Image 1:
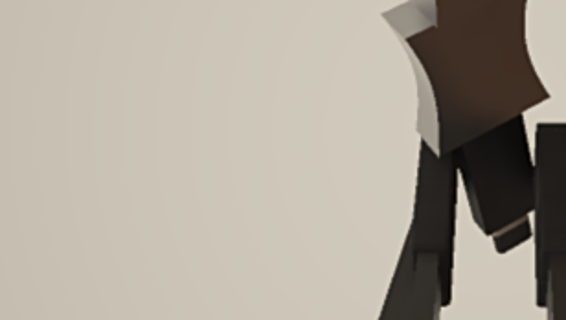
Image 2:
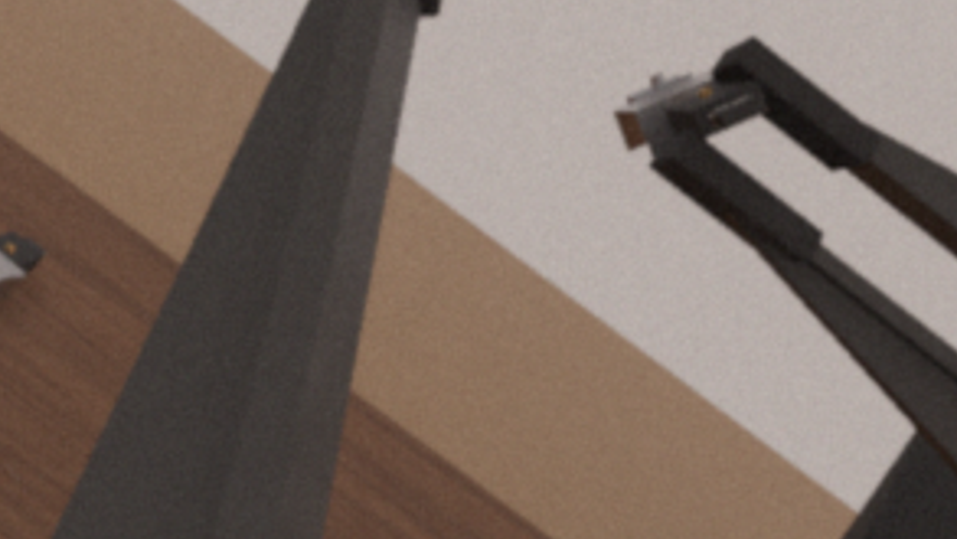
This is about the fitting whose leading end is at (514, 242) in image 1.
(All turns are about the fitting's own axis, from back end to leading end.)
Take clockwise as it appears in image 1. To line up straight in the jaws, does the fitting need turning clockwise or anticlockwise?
clockwise
